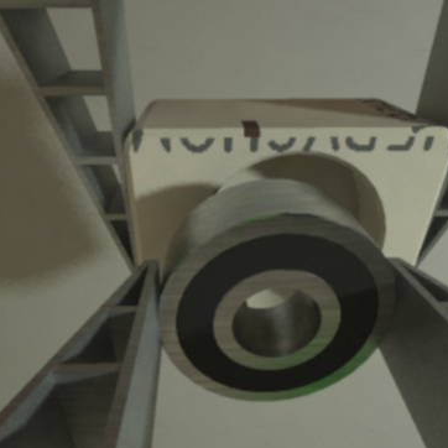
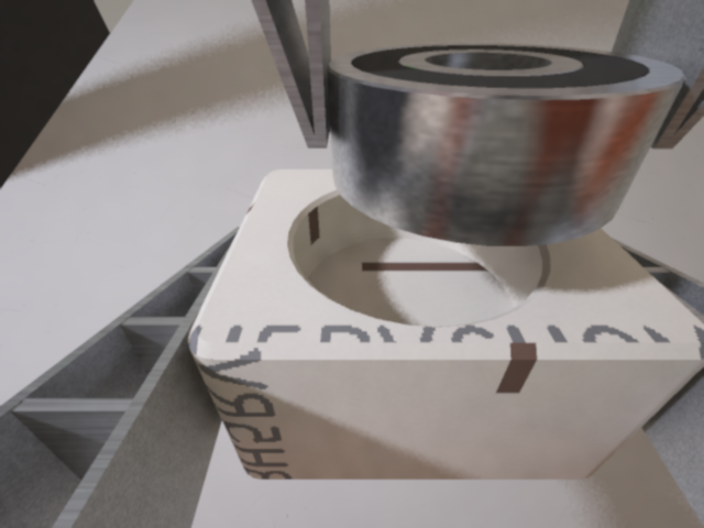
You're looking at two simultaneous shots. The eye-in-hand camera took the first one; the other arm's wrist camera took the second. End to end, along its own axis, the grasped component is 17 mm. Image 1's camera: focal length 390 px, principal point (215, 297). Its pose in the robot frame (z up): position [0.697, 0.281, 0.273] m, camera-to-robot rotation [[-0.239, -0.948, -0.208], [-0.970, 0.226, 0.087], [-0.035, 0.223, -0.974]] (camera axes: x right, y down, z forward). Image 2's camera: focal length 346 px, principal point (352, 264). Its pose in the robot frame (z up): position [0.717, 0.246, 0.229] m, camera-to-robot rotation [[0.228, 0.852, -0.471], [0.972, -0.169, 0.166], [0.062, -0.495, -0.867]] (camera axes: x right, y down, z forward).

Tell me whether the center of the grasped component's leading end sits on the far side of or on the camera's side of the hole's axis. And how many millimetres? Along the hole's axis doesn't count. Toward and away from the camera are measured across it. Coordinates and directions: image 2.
2.9 mm to the far side

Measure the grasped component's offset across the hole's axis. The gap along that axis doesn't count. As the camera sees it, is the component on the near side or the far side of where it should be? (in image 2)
the far side

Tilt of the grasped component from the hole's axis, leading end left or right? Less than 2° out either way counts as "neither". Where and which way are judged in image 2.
neither

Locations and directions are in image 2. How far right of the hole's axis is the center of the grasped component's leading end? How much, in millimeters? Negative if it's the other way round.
7.1

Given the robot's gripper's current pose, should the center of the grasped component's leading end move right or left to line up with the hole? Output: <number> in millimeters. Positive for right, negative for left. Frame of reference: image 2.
-7.1
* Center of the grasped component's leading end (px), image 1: (264, 277)
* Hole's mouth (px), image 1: (288, 249)
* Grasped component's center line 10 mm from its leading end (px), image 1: (271, 304)
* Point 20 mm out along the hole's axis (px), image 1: (306, 295)
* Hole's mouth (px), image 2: (413, 232)
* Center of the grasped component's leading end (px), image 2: (464, 171)
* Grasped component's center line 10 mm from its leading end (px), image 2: (476, 109)
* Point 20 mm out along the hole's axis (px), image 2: (427, 122)
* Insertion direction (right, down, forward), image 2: [0.00, 0.79, 0.61]
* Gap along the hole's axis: 11.7 mm
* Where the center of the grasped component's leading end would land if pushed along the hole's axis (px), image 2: (452, 229)
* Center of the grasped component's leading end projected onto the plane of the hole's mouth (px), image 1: (257, 252)
